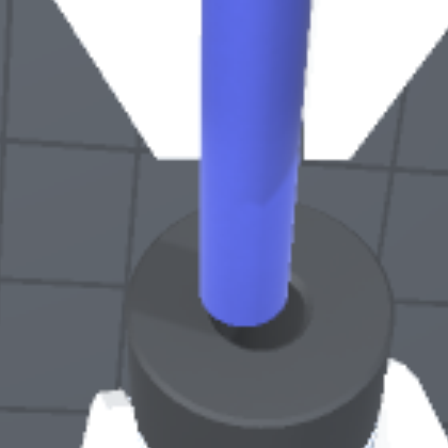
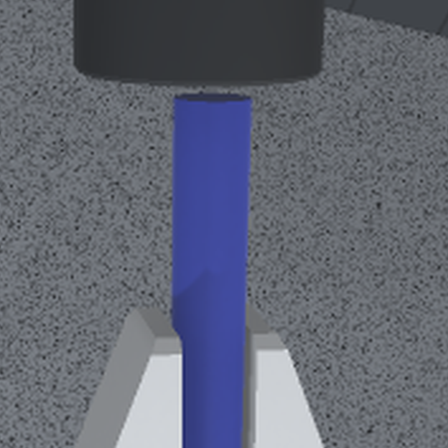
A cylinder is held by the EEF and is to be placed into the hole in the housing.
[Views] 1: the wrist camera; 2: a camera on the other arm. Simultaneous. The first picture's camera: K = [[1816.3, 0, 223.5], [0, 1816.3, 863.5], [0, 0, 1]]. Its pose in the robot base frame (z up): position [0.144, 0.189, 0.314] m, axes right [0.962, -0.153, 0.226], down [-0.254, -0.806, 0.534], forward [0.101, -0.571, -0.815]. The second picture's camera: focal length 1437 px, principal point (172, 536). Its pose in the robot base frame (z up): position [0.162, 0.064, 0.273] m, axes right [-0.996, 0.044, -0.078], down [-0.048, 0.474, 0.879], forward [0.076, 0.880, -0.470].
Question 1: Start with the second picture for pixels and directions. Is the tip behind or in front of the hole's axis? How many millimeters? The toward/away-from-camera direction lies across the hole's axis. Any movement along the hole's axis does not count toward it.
behind, 0.4 mm
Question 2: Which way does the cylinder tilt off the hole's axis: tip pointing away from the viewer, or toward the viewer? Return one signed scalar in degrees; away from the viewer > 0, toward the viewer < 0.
1
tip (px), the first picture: (243, 288)
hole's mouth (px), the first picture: (260, 306)
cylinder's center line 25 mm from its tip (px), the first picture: (255, 28)
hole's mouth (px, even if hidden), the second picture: (197, 71)
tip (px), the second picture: (212, 97)
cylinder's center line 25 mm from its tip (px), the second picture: (206, 397)
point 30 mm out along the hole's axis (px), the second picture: (191, 429)
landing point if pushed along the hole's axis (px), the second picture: (213, 71)
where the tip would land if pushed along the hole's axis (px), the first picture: (243, 305)
